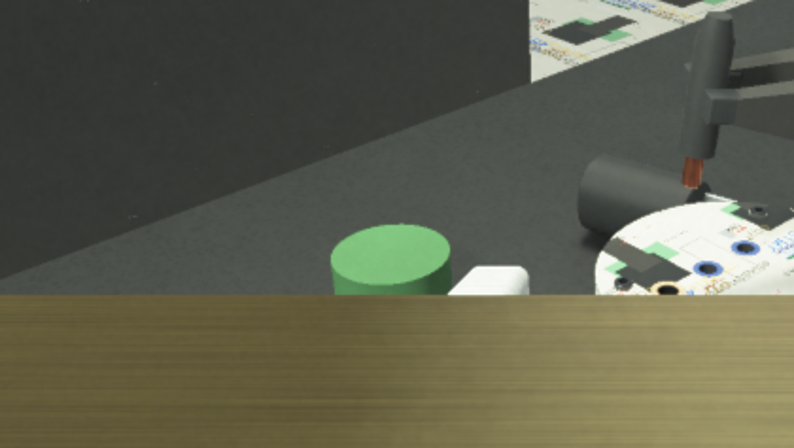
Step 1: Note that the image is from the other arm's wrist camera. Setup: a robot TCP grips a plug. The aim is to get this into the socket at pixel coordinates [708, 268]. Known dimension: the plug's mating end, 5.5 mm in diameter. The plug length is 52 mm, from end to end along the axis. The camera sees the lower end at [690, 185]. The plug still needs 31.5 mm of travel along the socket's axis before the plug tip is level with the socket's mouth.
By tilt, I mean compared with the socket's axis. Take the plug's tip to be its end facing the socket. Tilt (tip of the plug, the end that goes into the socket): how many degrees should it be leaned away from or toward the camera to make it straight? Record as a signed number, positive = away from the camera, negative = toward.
2°

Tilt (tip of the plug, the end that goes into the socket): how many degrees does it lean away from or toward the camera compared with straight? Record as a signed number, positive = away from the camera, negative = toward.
-2°

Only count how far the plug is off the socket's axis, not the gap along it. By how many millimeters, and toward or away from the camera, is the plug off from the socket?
5.3 mm toward the camera.

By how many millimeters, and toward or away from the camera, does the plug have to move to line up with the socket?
5.3 mm away from the camera.

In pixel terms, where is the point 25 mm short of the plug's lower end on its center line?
[703, 106]

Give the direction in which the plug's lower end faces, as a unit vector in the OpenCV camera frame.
[-0.15, 0.89, 0.44]

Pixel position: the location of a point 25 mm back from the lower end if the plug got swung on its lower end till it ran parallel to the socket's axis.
[693, 106]

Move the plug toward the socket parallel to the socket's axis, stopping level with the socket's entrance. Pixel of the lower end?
[686, 276]
